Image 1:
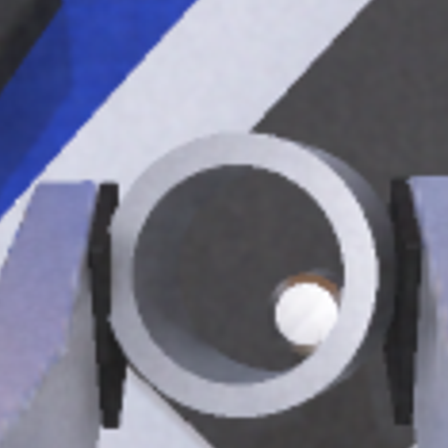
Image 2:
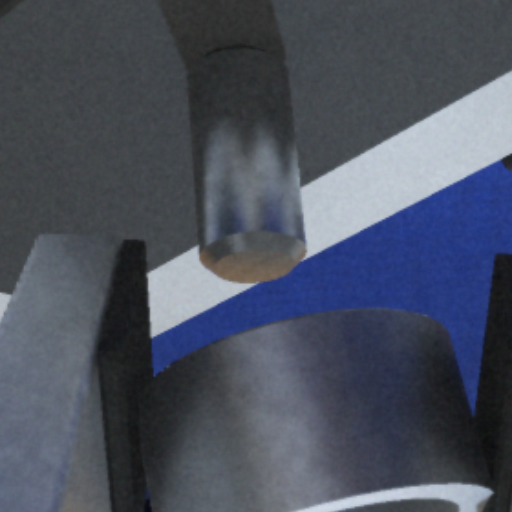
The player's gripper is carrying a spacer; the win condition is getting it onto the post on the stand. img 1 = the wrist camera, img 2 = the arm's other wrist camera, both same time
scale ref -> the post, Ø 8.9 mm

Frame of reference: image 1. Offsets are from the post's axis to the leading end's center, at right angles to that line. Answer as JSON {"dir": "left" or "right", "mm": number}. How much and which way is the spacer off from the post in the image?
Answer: {"dir": "left", "mm": 3}

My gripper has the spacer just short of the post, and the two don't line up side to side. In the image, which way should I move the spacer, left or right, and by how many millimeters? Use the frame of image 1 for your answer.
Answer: Right, 3 mm

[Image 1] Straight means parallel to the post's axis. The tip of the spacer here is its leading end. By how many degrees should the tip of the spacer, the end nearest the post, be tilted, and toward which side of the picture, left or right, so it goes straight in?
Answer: 8° to the left

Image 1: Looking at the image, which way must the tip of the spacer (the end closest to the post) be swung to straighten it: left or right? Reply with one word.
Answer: left

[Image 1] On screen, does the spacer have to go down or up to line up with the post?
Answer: Down

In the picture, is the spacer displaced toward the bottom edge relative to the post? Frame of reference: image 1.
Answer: No
